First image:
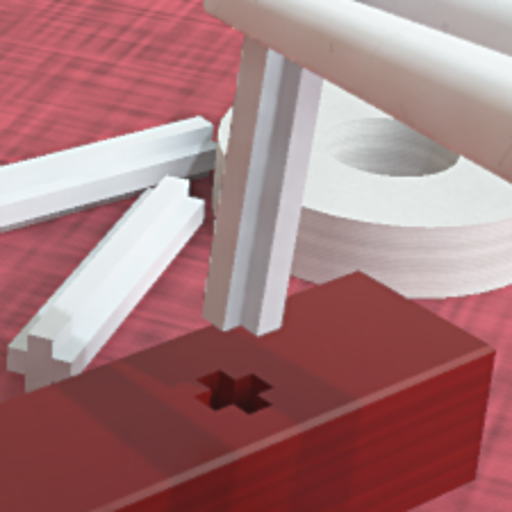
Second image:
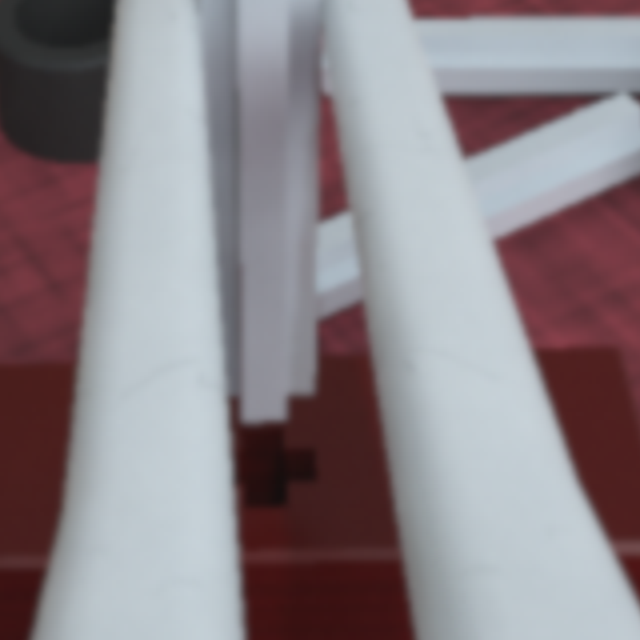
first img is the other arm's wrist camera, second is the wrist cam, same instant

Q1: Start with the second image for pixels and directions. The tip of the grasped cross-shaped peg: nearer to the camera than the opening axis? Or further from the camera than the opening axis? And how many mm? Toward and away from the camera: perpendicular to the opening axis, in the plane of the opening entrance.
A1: 0.0 mm
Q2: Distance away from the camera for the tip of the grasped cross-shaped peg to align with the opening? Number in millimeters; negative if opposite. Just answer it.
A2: 0.0
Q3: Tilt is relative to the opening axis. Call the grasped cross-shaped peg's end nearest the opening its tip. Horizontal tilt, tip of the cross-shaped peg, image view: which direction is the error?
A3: Left
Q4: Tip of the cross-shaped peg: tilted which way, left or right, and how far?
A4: 2° to the left
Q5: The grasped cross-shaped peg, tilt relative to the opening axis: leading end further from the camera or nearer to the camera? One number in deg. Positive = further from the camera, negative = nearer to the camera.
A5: 3
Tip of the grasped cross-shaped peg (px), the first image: (241, 313)
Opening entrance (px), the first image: (234, 392)
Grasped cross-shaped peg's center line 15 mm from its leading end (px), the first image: (260, 195)
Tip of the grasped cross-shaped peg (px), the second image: (260, 379)
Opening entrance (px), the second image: (264, 465)
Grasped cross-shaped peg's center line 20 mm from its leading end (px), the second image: (259, 205)
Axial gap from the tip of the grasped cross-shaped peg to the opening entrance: 10.3 mm
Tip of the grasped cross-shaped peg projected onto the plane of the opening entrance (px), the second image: (264, 465)
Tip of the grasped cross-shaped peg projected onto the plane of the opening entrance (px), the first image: (233, 391)
